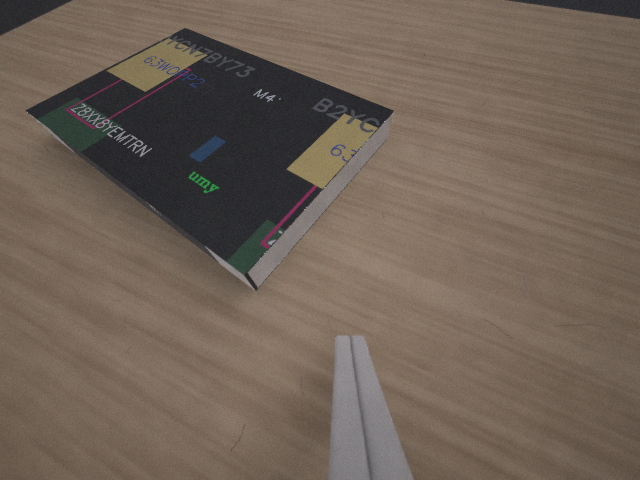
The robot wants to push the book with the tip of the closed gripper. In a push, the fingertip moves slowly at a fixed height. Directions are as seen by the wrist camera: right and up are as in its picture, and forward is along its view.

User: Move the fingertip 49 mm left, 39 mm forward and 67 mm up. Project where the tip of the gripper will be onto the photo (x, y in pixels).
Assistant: (259, 208)

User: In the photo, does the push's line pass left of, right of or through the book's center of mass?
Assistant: Through it

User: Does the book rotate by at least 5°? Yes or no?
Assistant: No

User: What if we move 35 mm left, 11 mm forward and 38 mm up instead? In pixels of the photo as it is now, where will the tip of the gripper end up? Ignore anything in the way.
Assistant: (274, 261)

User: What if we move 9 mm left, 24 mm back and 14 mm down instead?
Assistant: (331, 416)

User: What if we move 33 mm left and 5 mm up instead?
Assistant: (275, 336)
